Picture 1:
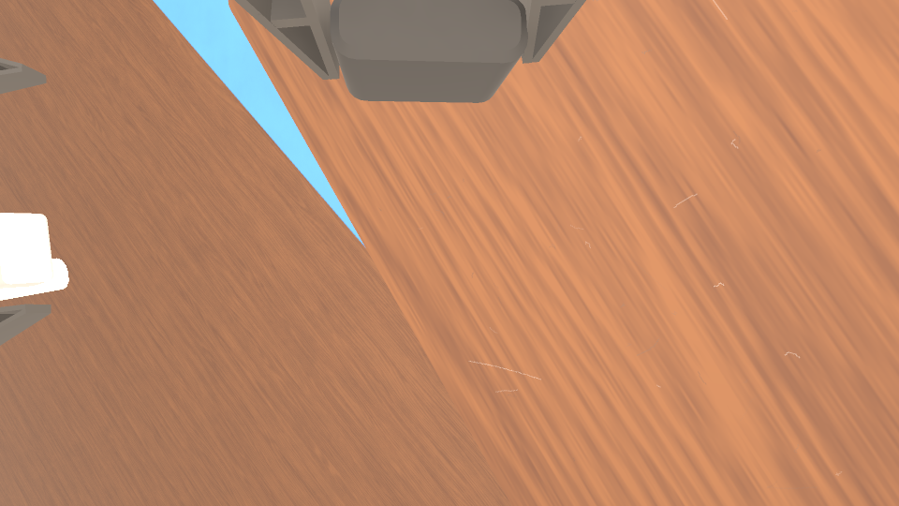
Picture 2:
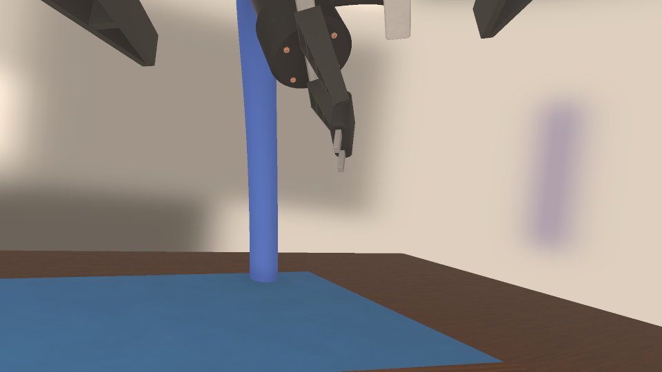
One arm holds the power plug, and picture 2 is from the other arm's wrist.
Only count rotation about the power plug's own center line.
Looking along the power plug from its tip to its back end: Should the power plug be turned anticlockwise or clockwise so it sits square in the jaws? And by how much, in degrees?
4.3° clockwise
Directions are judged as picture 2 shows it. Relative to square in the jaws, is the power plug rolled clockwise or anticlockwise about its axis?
Anticlockwise
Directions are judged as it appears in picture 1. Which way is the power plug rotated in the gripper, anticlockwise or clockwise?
Clockwise
